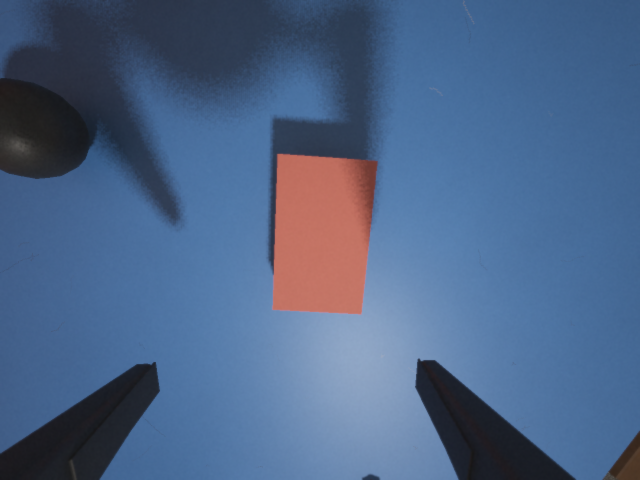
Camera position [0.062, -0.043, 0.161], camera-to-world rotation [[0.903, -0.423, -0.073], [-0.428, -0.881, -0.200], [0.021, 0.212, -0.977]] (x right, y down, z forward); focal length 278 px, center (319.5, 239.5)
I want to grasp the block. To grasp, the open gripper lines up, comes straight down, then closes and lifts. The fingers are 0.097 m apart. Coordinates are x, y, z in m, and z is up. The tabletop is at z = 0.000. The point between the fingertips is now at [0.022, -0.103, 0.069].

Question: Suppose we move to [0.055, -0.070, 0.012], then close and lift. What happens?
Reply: It's held firmly, and lifts cleanly.
